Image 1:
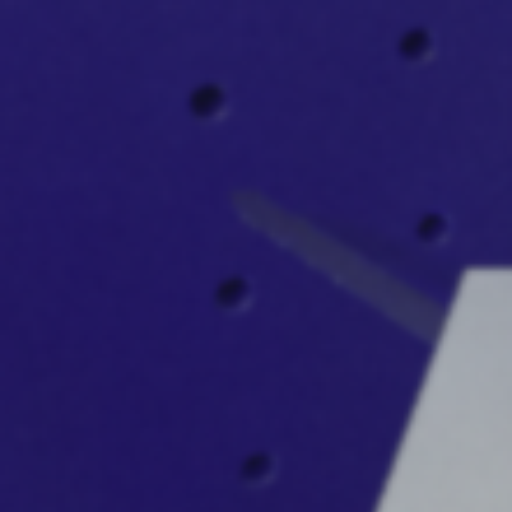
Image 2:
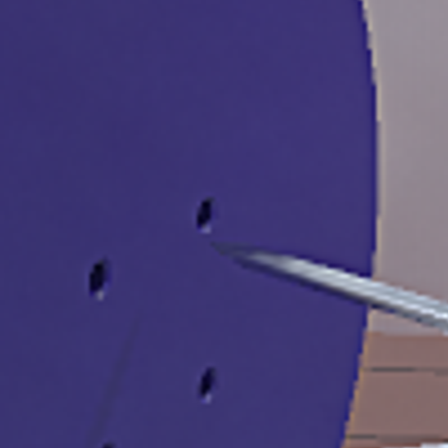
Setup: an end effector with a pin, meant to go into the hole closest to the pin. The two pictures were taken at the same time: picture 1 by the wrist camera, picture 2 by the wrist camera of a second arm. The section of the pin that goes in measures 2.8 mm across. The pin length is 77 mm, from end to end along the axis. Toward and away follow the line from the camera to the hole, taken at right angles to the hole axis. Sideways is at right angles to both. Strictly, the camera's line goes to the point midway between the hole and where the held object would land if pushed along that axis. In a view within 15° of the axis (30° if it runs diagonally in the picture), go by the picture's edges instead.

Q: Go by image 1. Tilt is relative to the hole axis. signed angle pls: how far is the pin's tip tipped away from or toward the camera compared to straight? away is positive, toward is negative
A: +7°

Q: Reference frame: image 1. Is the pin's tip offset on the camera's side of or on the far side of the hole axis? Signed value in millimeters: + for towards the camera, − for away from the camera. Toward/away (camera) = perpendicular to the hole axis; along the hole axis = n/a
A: -6.8

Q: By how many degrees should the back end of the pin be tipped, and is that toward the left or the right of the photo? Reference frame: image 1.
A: 13°, toward the left.

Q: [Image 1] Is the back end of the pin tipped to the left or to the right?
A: right
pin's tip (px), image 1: [231, 192]
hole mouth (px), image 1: [209, 103]
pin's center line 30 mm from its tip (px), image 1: [387, 293]
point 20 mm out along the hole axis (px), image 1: [270, 207]
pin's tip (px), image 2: [210, 244]
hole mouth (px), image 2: [207, 215]
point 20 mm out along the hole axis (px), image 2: [364, 249]
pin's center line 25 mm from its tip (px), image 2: [427, 311]
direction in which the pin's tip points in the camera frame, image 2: [-0.96, -0.26, 0.13]
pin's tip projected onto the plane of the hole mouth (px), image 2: [174, 235]
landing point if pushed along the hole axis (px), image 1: [218, 168]
